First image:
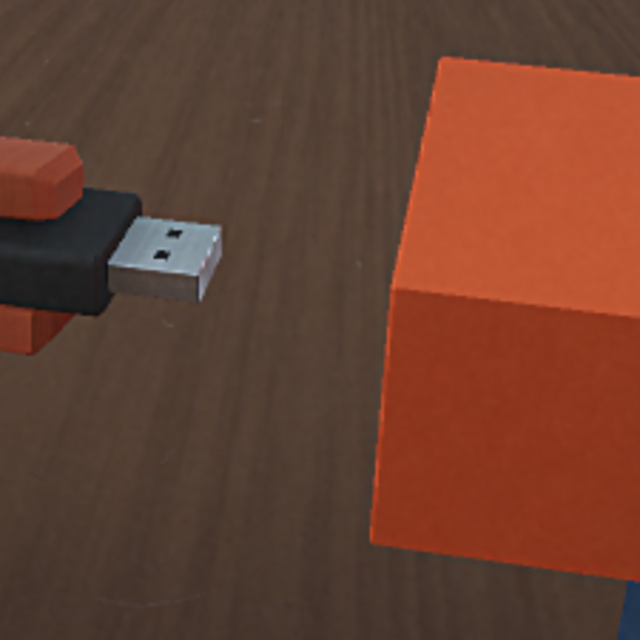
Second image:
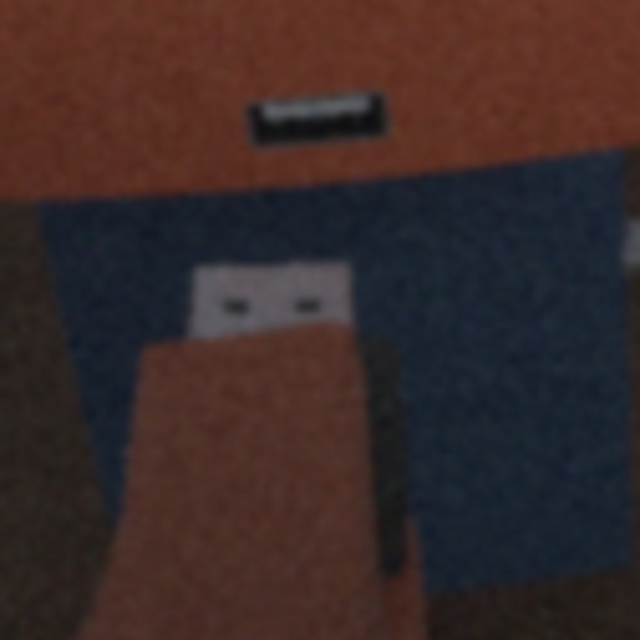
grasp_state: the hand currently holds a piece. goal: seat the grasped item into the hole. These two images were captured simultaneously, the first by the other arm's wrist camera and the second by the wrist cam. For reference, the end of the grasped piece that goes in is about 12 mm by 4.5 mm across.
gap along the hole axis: 26 mm
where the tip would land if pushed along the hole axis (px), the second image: [274, 118]
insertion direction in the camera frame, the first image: [0.99, 0.11, -0.08]
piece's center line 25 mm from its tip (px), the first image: [26, 241]

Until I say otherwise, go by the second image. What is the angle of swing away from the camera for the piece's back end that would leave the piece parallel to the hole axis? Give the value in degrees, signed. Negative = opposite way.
0
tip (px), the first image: [211, 264]
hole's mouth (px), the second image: [317, 120]
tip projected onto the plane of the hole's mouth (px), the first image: [408, 288]

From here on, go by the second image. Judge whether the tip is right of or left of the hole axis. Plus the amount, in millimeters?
left, 4 mm

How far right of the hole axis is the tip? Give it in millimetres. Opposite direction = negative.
-4
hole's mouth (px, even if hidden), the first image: [405, 307]
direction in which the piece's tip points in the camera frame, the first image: [0.99, 0.11, -0.08]

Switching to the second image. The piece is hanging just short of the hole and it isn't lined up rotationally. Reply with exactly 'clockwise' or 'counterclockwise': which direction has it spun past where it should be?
clockwise

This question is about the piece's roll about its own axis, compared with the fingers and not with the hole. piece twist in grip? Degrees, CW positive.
+11°

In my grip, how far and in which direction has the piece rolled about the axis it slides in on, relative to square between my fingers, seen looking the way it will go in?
11° clockwise
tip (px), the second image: [273, 285]
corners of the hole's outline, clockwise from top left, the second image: [248, 105], [381, 93], [386, 133], [254, 145]
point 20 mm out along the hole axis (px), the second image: [322, 244]

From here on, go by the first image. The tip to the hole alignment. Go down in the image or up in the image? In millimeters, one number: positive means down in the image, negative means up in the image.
2
